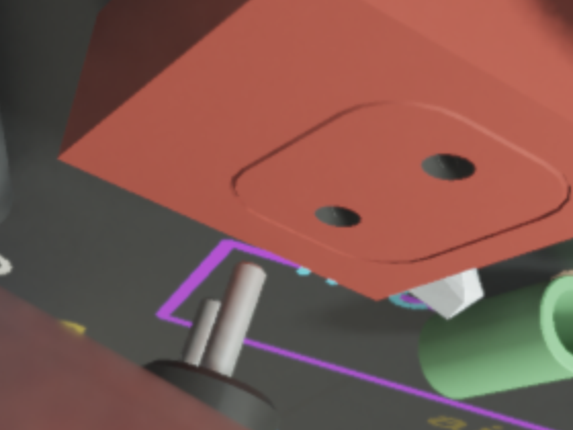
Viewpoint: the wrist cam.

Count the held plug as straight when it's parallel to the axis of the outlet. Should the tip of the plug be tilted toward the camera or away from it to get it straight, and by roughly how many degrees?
Away from the camera, 2°

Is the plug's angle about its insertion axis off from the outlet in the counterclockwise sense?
Yes.

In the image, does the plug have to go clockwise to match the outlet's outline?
Yes.

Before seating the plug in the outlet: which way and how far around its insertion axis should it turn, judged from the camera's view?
clockwise 16°

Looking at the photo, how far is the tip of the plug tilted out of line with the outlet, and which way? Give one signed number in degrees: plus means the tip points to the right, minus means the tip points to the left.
7°

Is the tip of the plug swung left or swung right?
It's swung right.

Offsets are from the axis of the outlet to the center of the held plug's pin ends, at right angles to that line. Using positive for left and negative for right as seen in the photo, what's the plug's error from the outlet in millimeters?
+17.0 mm

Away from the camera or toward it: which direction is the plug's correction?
Toward the camera.

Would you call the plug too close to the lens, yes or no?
No

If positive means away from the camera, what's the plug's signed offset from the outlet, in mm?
+28.4 mm
